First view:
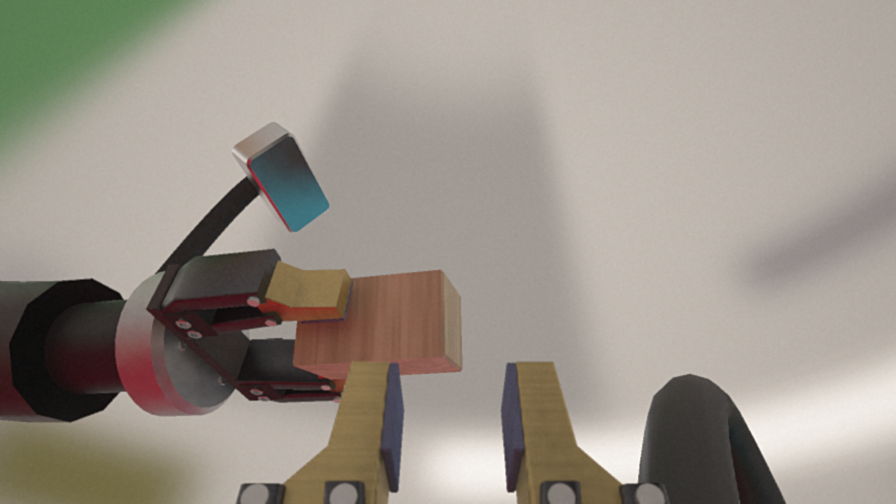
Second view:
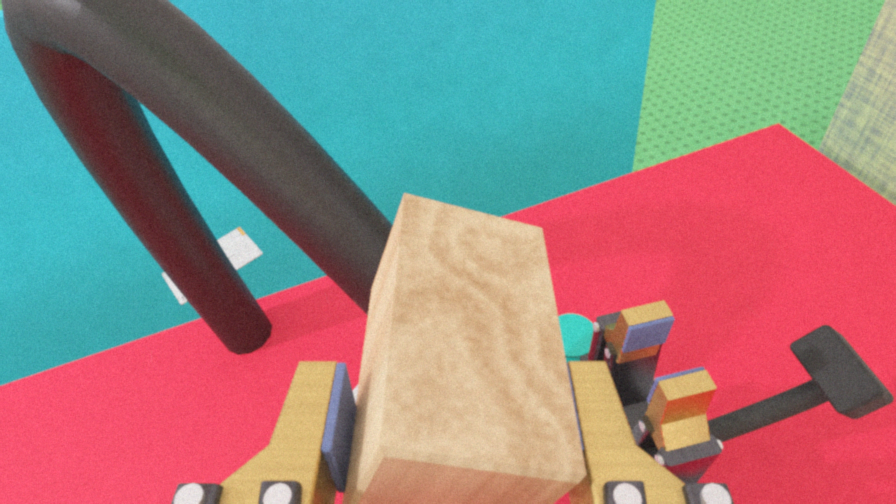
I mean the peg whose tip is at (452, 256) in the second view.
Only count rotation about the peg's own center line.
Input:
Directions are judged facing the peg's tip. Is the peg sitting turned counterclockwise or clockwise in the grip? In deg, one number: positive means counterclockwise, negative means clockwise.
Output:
+18
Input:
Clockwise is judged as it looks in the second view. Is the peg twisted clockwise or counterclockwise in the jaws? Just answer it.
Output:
clockwise
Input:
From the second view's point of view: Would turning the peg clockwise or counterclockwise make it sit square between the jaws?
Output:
counterclockwise
